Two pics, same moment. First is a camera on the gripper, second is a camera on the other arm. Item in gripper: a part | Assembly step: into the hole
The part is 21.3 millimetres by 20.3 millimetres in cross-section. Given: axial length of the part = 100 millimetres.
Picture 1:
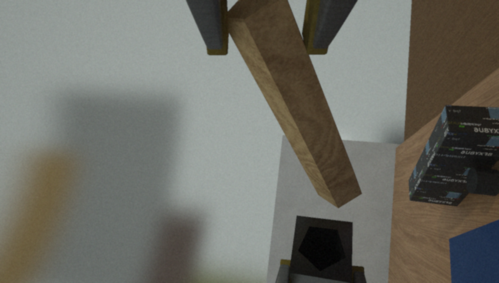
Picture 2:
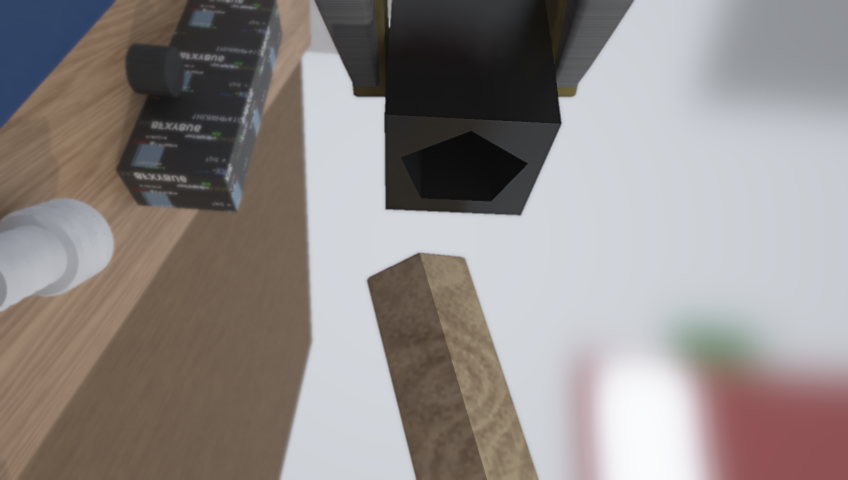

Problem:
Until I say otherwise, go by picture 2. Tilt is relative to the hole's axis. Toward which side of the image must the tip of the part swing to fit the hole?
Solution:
Right
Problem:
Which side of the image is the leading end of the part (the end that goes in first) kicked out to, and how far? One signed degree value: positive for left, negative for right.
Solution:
16°
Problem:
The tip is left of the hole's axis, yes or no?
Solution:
yes
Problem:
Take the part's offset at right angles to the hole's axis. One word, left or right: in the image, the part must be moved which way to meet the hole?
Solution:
right
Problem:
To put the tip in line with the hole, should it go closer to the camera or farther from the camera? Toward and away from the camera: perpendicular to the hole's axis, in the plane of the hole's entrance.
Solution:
closer
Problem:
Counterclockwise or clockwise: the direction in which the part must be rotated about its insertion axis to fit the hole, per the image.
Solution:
counterclockwise
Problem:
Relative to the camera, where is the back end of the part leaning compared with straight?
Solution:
Away from the camera
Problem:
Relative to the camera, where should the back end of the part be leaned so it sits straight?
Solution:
Toward the camera
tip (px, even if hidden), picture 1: (340, 189)
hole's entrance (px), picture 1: (321, 246)
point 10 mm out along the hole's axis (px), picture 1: (321, 238)
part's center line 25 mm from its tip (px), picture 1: (326, 158)
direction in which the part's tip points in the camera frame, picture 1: [0.44, 0.65, 0.62]
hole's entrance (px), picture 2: (462, 172)
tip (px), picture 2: (414, 272)
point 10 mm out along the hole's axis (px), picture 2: (463, 222)
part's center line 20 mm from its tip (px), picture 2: (440, 363)
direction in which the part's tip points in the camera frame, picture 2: [-0.27, -0.88, 0.39]
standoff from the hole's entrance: 7.2 mm
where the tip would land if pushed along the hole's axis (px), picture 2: (415, 241)
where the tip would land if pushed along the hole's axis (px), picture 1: (339, 196)
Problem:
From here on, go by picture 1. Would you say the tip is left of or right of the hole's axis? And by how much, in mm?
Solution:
7.3 mm right
